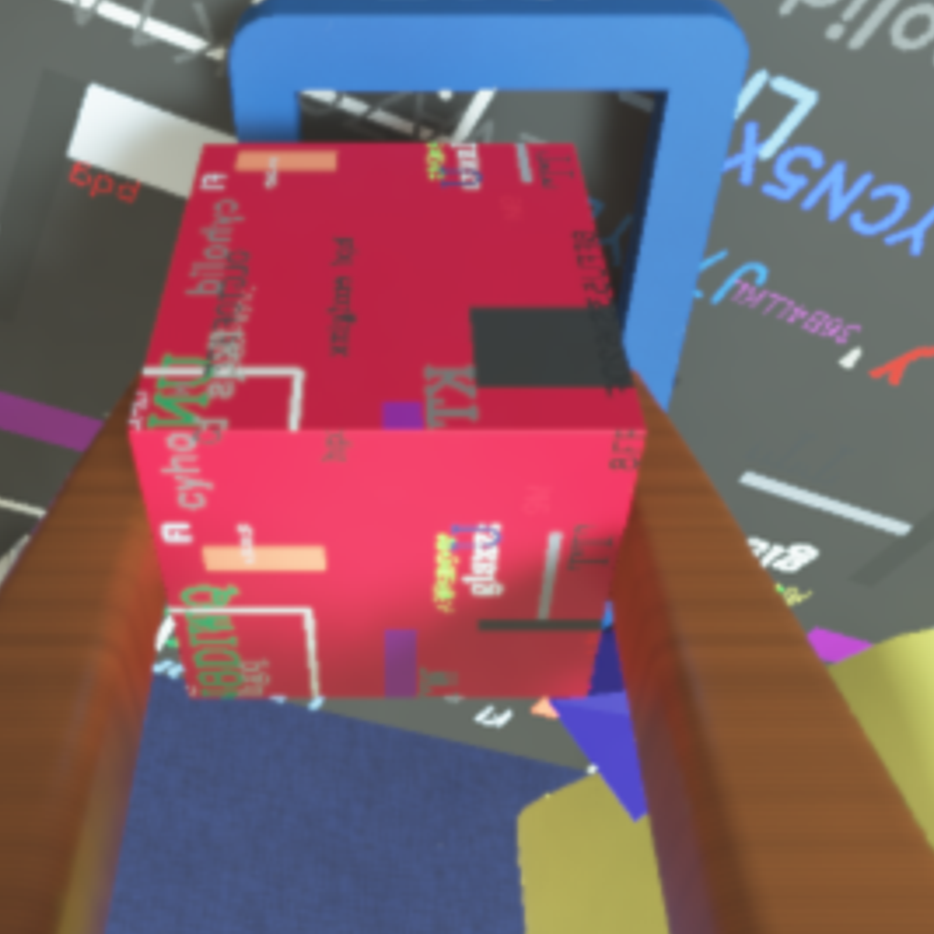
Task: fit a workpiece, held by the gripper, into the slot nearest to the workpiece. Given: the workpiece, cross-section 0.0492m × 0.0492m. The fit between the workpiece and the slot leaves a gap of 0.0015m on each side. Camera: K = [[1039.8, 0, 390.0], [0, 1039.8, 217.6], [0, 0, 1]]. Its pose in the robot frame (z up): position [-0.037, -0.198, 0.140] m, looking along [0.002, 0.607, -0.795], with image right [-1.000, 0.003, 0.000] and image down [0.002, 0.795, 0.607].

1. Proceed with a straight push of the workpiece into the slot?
No. Move the workpiece 13.1 mm right. Then slide it straight in.

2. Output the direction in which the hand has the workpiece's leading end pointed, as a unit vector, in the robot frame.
[0.00, 0.00, -1.00]

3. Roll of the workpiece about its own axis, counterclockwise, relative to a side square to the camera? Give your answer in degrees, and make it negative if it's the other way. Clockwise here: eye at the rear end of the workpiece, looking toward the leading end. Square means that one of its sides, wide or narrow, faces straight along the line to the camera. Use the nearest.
0

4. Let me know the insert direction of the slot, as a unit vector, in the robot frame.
[0.00, 0.00, -1.00]

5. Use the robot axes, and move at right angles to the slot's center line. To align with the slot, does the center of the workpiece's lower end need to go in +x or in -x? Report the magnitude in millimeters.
-x, 13.1 mm

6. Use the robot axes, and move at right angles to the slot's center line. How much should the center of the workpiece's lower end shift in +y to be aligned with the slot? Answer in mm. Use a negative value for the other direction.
-0.7
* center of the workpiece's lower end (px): x=388, y=282
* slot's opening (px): x=473, y=237
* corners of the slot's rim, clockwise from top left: x=294, y=90, x=669, y=89, x=620, y=357, x=312, y=358
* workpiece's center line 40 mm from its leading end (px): x=387, y=508
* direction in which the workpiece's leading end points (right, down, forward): [0.00, -0.61, 0.79]
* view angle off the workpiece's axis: 41 deg

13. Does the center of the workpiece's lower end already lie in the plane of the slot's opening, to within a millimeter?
no
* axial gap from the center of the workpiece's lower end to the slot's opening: 9.8 mm
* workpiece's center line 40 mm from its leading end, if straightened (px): x=387, y=508
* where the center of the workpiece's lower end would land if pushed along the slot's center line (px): x=388, y=241
